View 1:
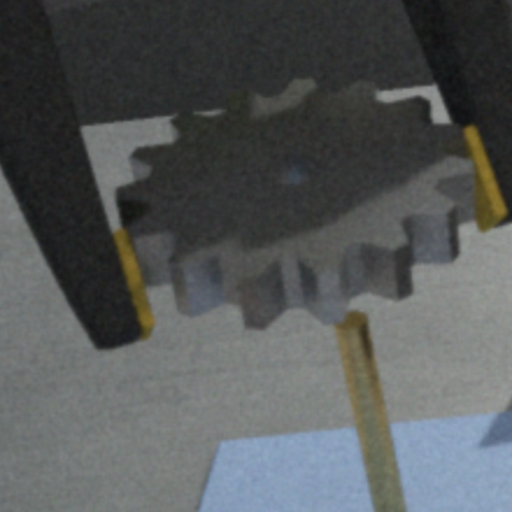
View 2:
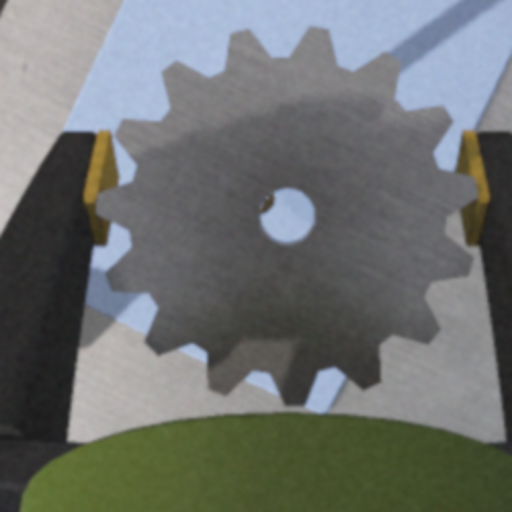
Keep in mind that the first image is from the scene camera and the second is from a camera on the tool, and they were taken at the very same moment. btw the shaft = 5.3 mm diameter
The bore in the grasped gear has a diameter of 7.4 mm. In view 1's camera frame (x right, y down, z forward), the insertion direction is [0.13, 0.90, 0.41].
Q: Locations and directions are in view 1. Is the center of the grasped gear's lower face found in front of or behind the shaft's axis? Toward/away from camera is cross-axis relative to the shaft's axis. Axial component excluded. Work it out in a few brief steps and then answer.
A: Leading end at (302, 218), shaft at (350, 320)
Gap along the axis ≈ 19.4 mm
Pushed straight on, it lands at (326, 331)
Its miss has a component of 5.3 px toward the viewer
Scale that way ≈ 3.41 px/mm
Offset = 5.3 / 3.41 = 1.6 mm
So: In front

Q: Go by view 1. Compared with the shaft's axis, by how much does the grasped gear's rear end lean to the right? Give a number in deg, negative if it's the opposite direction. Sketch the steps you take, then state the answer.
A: Leading end at (302, 218)
10 mm back along its center line: (294, 161)
If it were straight, that would be at (288, 157)
The difference has a component of 4.6 px to the right
At about 7.1 px/mm, that's 4.6 / 7.1 = 0.6 mm
Its rear end leans asin(0.6 / 10) = 3° that way, so its leading end points to the left
So: 3

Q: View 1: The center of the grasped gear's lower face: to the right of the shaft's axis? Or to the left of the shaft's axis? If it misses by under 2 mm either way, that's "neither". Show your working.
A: Leading end at (302, 218), shaft at (350, 320)
Gap along the axis ≈ 19.4 mm
Pushed straight on, it lands at (326, 331)
Its miss has a component of 25.3 px to the left
Scale that way ≈ 6.71 px/mm
Offset = 25.3 / 6.71 = 3.8 mm
So: Left

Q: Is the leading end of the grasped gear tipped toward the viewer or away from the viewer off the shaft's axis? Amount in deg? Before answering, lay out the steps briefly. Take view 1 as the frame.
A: If it were straight, the grasped gear would be seen about 63° from end-on
It's seen about 55° from end-on
Its rear end leans 63 - 55 = 8° toward the viewer, so its leading end points away from the viewer
So: Away, 8 degrees
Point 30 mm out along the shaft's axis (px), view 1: (313, 143)
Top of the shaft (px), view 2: (258, 198)
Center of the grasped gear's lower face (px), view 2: (287, 215)
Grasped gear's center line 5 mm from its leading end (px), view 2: (287, 216)
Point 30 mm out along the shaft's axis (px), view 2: (258, 234)
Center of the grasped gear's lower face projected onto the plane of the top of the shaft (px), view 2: (283, 194)
